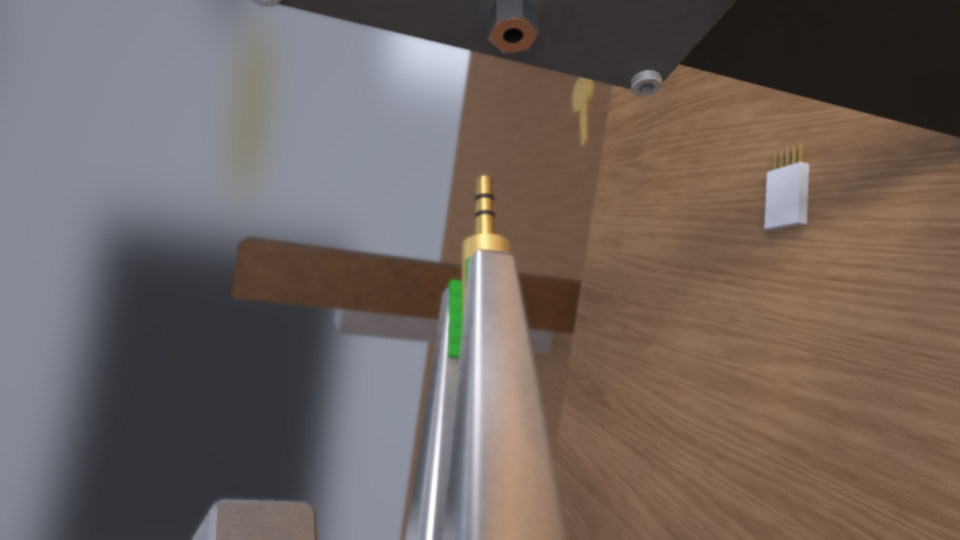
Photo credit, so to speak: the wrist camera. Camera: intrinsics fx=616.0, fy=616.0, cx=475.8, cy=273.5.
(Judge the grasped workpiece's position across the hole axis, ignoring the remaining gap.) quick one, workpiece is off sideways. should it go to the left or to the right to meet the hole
to the right

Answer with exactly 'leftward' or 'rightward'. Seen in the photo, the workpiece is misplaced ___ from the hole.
leftward

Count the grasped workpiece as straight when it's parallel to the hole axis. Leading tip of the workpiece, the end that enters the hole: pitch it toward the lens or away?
Toward the lens

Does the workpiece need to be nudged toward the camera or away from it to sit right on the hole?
Toward it

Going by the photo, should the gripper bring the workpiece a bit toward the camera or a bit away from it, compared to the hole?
A bit toward the camera, 6.0 mm.

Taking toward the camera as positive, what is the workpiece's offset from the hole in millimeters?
-6.0 mm
